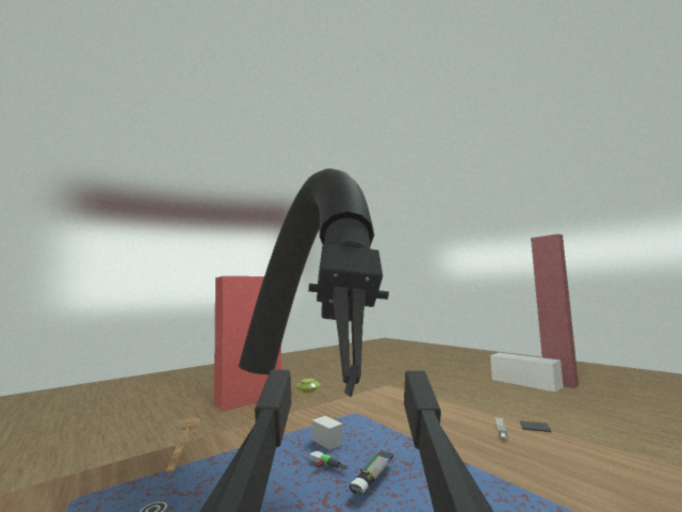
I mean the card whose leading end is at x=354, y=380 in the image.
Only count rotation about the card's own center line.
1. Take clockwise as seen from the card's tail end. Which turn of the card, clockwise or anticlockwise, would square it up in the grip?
clockwise

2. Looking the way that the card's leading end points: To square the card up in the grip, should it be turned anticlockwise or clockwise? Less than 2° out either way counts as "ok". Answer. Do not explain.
clockwise
